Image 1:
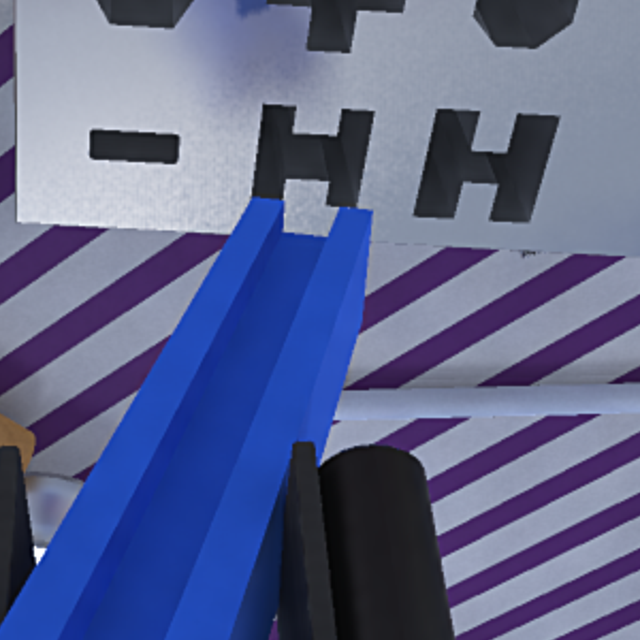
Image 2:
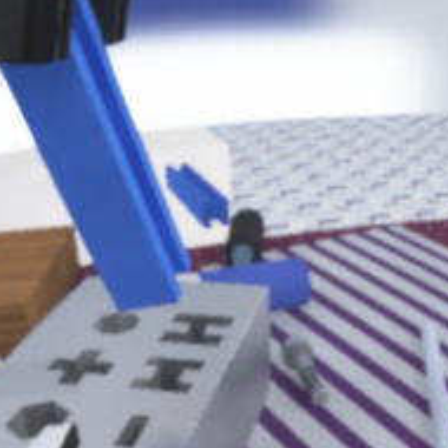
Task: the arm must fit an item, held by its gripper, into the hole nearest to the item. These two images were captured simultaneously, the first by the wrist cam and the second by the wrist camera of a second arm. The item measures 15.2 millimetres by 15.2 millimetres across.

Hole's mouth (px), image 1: (311, 157)
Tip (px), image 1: (308, 260)
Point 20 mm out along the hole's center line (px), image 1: (325, 233)
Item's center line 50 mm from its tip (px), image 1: (225, 456)
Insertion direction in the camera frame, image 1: [-0.02, -0.64, 0.77]
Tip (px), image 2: (155, 286)
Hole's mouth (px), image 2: (168, 374)
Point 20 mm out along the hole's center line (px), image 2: (160, 304)
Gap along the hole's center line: 26.1 mm
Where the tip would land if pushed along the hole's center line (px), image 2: (165, 380)
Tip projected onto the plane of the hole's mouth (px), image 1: (290, 157)
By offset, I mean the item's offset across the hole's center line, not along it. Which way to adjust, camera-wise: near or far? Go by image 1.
Far.
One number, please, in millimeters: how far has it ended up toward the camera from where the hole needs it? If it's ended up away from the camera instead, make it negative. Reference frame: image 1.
+0.6 mm
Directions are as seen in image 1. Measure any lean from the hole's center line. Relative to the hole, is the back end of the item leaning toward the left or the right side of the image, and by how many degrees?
Toward the left side, 12 degrees
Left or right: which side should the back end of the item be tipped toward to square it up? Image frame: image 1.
Right
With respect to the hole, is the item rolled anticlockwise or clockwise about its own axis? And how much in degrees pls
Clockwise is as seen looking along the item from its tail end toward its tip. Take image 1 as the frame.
Anticlockwise, 4 degrees
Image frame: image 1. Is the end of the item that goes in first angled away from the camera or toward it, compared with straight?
away
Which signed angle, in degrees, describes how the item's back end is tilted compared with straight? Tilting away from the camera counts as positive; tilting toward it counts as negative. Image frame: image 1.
-15°
